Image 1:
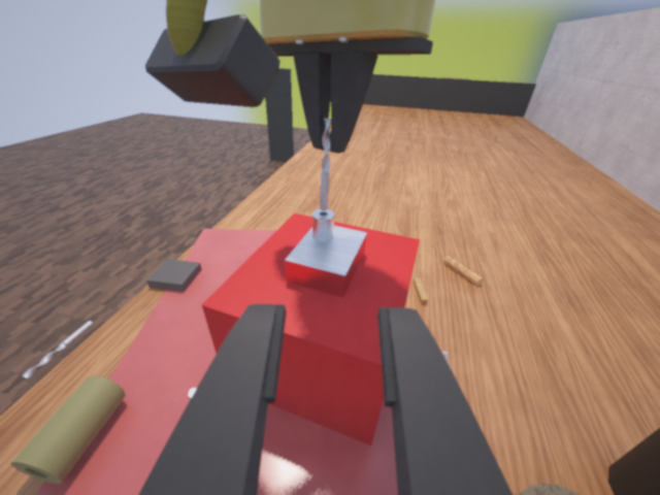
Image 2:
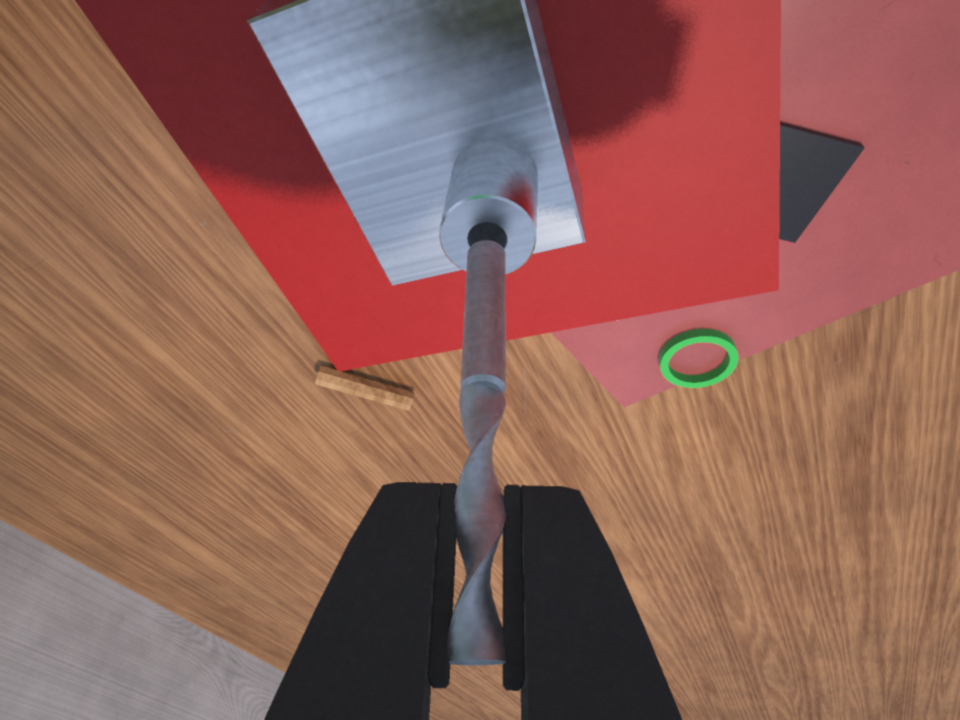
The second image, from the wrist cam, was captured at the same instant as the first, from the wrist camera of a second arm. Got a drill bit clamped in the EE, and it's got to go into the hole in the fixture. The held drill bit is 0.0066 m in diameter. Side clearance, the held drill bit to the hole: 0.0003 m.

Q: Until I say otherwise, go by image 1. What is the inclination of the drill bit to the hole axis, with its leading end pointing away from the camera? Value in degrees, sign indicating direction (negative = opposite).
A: -7
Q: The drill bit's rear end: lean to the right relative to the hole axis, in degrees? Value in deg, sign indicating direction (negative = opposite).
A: 1
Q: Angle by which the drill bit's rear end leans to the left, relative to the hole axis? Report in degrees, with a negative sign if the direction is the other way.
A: -1
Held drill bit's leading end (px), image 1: (323, 209)
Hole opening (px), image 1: (323, 213)
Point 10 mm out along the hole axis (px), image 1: (323, 202)
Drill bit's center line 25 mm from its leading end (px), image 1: (325, 177)
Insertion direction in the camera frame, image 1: [-0.03, 0.82, 0.57]
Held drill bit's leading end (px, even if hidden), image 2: (486, 252)
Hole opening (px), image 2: (487, 239)
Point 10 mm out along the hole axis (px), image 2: (483, 274)
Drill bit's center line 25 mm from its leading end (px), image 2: (483, 366)
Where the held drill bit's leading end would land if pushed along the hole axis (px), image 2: (487, 240)
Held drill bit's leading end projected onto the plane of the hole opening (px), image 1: (323, 213)
